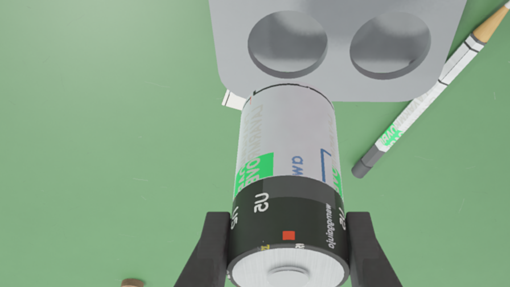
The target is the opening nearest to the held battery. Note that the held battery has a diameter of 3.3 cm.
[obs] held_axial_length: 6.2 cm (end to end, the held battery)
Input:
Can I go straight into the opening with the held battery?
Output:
Yes. It's lined up and straight, so push it straight in.

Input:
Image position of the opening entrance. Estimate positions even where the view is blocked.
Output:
(287, 47)

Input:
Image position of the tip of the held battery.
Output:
(288, 116)

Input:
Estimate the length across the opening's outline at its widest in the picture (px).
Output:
81

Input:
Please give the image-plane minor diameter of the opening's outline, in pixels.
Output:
68

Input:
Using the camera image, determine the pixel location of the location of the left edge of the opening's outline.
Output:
(247, 47)

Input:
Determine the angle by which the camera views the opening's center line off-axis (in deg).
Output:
35

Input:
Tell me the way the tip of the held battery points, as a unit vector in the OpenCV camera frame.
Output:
[0.00, -0.77, 0.64]

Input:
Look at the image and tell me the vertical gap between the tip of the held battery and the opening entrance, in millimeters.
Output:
40.9

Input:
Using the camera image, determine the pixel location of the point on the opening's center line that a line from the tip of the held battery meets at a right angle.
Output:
(287, 115)

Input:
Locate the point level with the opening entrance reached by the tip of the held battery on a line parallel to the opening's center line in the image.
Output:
(288, 47)
